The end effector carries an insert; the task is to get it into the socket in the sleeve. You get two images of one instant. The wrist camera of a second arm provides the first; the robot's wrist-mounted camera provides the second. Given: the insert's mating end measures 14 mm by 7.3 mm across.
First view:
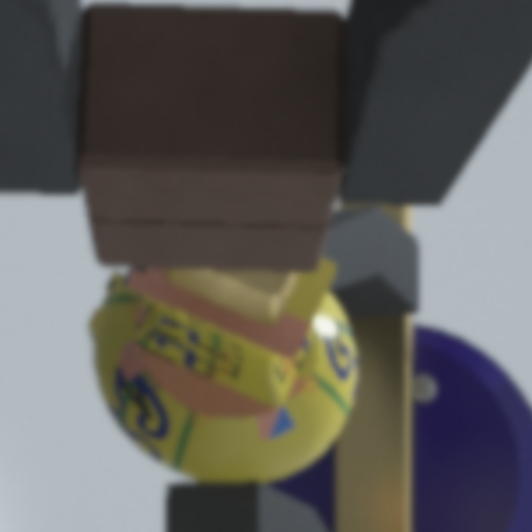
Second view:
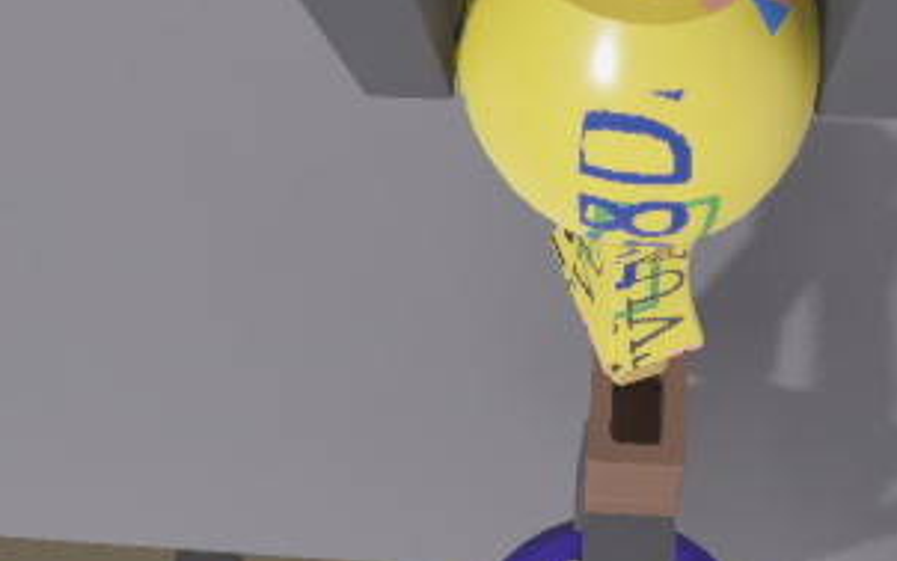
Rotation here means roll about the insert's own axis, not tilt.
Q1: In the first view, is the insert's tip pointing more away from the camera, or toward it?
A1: toward

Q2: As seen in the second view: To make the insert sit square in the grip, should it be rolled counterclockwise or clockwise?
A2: clockwise

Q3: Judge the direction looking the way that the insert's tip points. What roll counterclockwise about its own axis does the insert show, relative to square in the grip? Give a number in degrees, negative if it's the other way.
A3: 22.7
